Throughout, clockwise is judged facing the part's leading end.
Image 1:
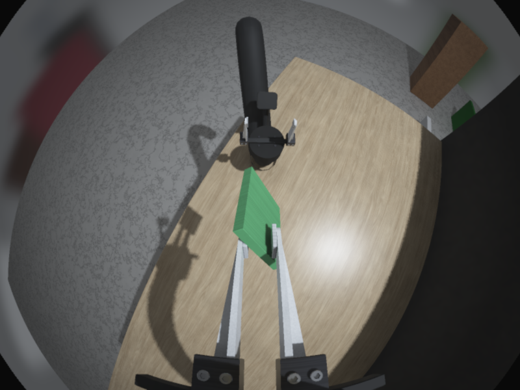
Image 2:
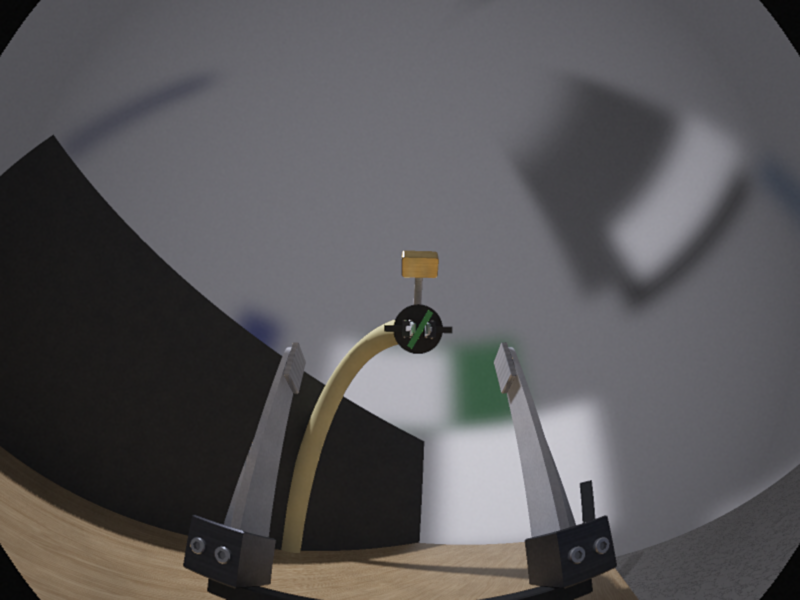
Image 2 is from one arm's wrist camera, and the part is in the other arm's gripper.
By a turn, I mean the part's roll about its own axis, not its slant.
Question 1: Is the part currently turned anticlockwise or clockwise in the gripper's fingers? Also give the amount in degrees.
clockwise, 29 degrees
